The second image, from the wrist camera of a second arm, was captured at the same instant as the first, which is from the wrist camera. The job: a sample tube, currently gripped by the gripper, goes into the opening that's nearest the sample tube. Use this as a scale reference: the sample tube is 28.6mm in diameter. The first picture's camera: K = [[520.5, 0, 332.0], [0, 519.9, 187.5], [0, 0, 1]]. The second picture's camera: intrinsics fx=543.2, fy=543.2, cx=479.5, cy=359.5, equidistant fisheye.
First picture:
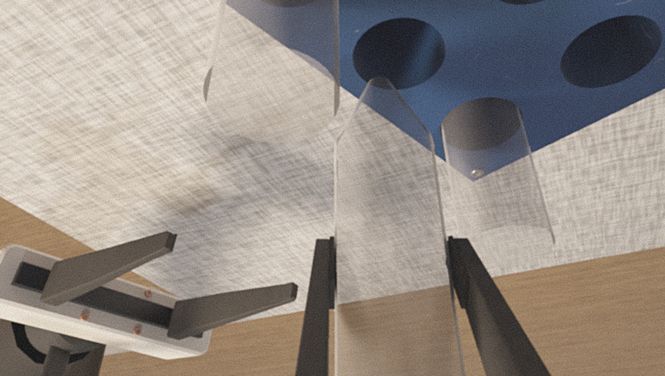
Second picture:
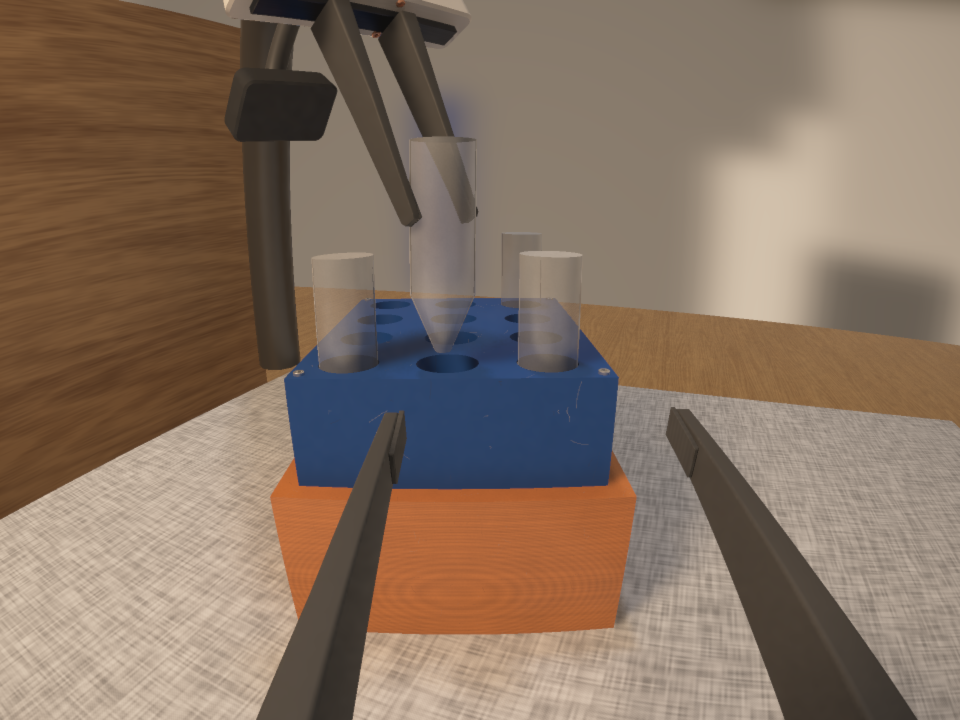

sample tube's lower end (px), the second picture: [443, 350]
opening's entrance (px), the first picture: [398, 56]
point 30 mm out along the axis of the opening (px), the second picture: [446, 300]
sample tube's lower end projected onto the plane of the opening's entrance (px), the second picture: [443, 368]
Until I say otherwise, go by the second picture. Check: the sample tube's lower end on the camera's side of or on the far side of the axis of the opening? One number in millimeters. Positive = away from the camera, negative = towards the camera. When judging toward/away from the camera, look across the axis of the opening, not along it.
-7.5
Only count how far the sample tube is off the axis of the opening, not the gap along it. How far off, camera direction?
7.5 mm too close to the camera.
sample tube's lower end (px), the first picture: [379, 84]
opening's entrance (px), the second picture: [447, 363]
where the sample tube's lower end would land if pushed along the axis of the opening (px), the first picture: [377, 66]
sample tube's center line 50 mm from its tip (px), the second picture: [442, 239]
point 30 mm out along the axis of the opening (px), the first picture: [406, 127]
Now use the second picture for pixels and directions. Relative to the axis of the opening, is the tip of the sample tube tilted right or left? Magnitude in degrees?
left, 0.7 degrees
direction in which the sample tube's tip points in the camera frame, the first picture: [0.00, -0.83, 0.56]
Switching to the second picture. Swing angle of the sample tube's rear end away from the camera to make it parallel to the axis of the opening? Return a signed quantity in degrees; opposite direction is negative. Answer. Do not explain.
+0.8
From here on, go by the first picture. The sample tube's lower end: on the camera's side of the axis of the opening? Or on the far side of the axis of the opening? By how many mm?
far side, 3.3 mm
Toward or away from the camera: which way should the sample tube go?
Toward the camera
